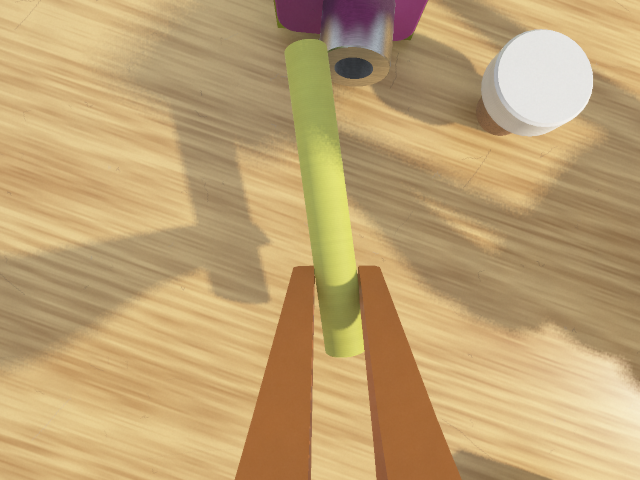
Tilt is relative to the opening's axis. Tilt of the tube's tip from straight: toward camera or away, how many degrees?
Toward, 5°

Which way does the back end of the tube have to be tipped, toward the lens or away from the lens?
Toward the lens

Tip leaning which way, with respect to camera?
Toward the camera.

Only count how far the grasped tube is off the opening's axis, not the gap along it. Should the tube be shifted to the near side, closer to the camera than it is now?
No

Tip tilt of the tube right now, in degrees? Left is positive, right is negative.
+13°

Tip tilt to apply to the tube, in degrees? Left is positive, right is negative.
-13°

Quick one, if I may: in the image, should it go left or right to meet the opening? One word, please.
right

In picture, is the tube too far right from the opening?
No
